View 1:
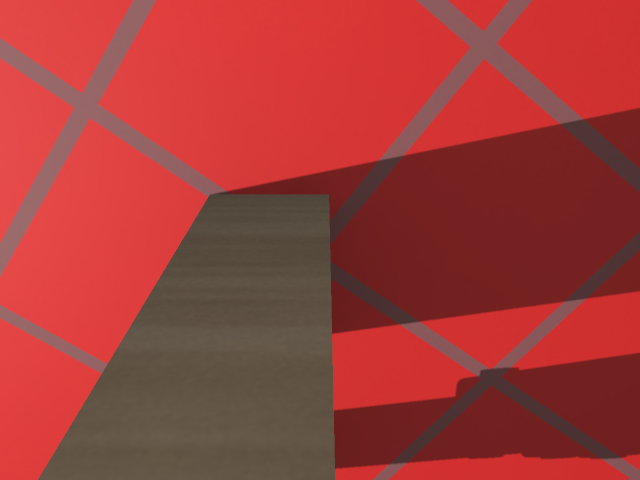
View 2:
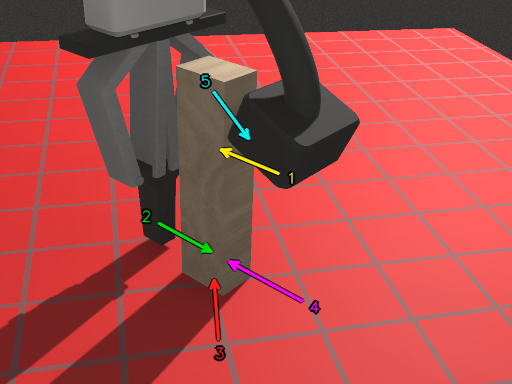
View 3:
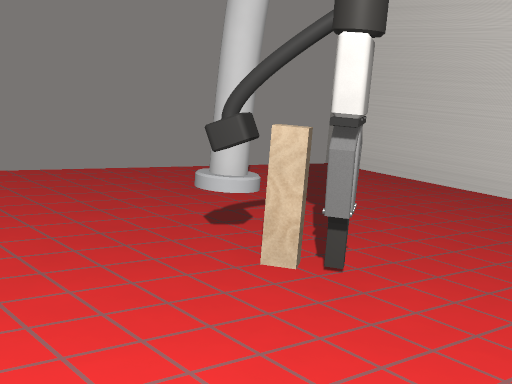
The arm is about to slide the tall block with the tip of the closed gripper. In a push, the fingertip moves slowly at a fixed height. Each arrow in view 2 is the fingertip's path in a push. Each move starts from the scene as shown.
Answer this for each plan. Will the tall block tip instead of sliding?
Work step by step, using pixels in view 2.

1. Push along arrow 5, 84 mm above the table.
Center of mass: [216, 180]
Path: [213, 92] to [248, 138]
The push is 84 mm up, and the edge of the base is 12 mm past the center of mass.
Tipping takes table friction over about 0.1, and most tables have more.
Answer: Yes

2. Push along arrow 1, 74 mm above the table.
Center of mass: [216, 180]
Path: [278, 173] to [221, 150]
The push is 74 mm up, and the edge of the base is 15 mm past the center of mass.
Tipping takes table friction over about 0.2, and most tables have more.
Answer: Yes
